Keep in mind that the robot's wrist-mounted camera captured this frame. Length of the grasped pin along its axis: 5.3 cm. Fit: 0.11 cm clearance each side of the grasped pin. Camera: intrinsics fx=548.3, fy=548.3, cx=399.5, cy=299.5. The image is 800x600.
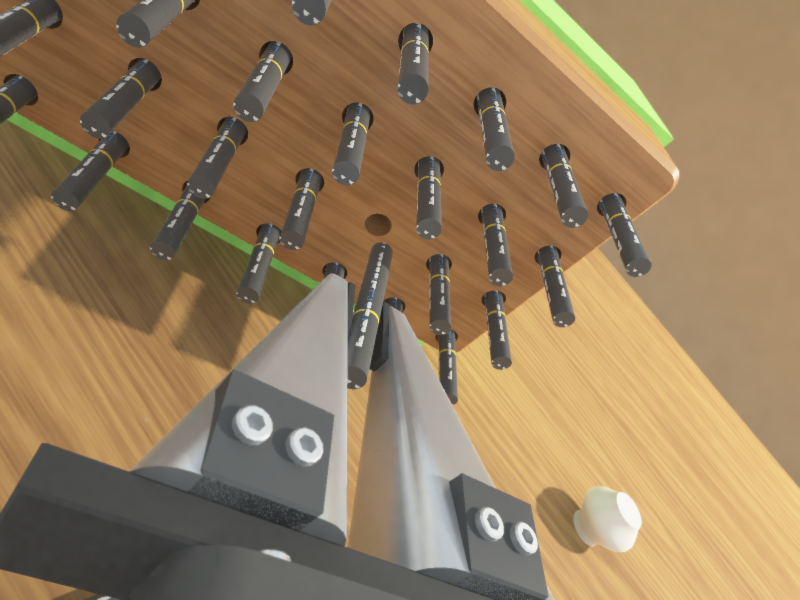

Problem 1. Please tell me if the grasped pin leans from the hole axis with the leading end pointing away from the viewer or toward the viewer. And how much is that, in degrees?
9.1° away

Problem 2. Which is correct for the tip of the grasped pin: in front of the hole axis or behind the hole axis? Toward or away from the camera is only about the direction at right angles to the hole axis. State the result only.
In front

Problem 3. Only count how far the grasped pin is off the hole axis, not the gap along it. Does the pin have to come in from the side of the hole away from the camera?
No

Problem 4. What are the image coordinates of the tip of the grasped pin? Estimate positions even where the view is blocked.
(381, 252)

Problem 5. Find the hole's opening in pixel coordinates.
(378, 225)

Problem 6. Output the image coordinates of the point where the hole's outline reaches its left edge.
(364, 223)

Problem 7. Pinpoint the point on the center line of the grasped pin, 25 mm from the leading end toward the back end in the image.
(370, 300)

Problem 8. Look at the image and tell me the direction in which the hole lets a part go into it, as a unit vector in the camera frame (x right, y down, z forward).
[0.04, -0.68, 0.73]

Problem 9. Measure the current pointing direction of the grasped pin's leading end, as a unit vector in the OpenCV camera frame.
[0.09, -0.55, 0.83]

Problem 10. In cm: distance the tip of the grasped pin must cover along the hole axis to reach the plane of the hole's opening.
1.83 cm

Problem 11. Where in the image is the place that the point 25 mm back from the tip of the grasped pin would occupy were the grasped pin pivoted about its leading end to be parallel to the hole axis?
(375, 313)

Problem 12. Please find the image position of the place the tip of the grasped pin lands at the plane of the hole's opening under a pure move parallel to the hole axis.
(385, 215)
